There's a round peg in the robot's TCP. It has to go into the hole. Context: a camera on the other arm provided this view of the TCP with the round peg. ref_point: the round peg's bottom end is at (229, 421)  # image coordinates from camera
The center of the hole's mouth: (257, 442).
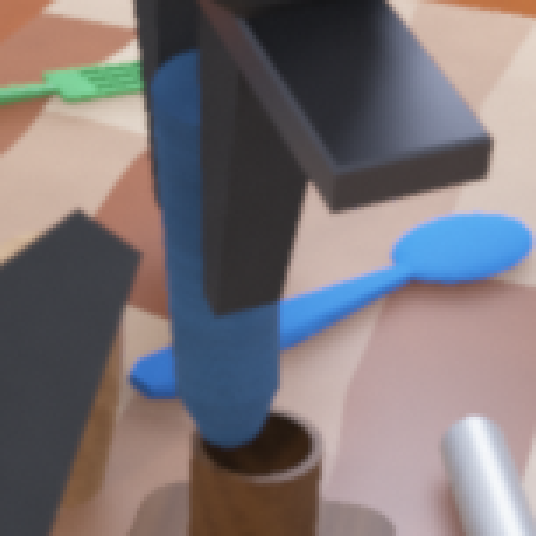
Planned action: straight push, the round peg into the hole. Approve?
No. Tilt the round peg's rear end 3° to the right and 15° away from the viewer, pivoting on its tip. Move the round peg 5 mm to the right and 3 mm toward the viewer. Then push it straight in.
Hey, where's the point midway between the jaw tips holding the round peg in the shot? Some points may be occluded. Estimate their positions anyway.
(216, 253)
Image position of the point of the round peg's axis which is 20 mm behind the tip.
(225, 334)
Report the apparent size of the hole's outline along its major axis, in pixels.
113 px
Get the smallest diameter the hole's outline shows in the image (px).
66 px
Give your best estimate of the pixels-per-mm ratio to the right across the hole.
6.4
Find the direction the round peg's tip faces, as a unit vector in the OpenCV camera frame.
[-0.04, 0.70, 0.71]
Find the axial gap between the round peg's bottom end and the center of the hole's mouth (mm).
2 mm
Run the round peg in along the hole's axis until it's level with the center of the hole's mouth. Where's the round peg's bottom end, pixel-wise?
(229, 429)
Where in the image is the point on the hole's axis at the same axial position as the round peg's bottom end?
(258, 433)
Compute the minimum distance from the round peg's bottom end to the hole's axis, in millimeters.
6 mm
